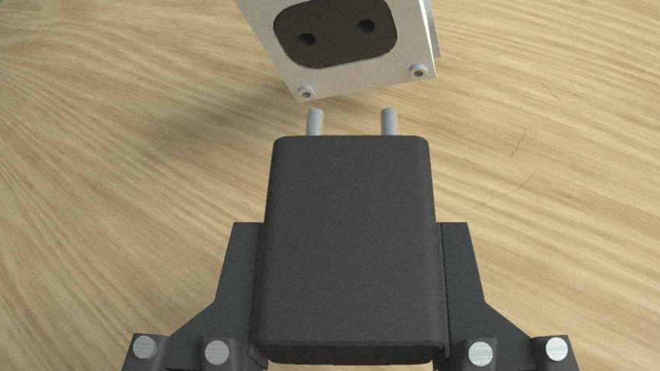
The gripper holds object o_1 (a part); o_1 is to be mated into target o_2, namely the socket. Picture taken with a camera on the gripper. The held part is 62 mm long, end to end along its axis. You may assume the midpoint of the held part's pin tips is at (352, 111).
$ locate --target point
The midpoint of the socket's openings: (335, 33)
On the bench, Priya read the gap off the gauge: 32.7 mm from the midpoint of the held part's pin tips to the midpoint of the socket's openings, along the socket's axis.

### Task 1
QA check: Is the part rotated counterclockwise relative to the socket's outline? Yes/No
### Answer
No
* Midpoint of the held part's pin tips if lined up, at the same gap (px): (333, 116)
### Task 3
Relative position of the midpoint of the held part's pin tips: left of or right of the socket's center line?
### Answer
Right
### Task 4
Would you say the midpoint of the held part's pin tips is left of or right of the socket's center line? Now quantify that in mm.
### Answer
Right, 4.9 mm
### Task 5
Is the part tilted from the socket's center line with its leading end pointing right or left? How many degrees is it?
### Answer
Right, 1 degree
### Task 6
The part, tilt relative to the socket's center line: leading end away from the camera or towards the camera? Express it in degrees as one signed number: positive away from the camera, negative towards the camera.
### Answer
3
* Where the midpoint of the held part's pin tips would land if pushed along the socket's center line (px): (351, 28)
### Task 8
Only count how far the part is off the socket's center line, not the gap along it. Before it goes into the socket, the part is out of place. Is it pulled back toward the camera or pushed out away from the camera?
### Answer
Pulled back
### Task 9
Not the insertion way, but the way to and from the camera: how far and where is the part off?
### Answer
1.9 mm too close to the camera
